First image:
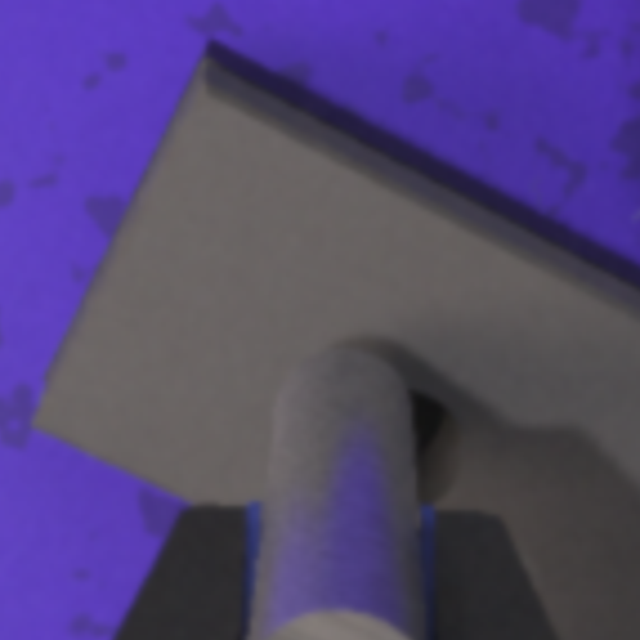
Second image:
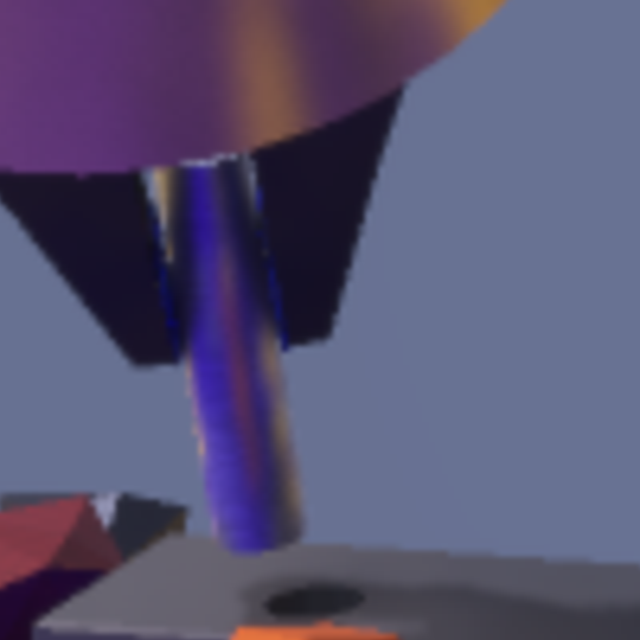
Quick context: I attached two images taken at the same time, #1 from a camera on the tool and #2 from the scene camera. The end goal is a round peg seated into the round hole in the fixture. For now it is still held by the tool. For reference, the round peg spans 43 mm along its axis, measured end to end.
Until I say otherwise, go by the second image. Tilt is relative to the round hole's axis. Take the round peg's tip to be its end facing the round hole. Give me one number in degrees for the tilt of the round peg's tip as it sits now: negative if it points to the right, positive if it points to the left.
-3.8°
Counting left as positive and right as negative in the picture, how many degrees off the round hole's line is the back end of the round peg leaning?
3.8°
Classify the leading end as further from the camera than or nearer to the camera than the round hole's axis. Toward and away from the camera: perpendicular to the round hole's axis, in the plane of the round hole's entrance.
Further
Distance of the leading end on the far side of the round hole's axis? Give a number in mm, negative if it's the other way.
5
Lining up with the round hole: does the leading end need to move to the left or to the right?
Right
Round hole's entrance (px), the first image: (398, 452)
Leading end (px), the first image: (343, 411)
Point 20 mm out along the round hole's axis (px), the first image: (422, 538)
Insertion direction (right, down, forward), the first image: [-0.04, -0.32, 0.95]
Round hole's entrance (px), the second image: (314, 602)
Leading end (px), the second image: (262, 533)
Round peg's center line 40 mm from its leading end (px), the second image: (205, 175)
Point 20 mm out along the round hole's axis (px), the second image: (298, 417)
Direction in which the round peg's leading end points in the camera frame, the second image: [0.09, 0.94, 0.34]
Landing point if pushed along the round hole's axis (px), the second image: (267, 590)
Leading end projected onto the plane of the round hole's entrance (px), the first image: (339, 389)
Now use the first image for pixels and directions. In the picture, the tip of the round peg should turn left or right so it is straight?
left
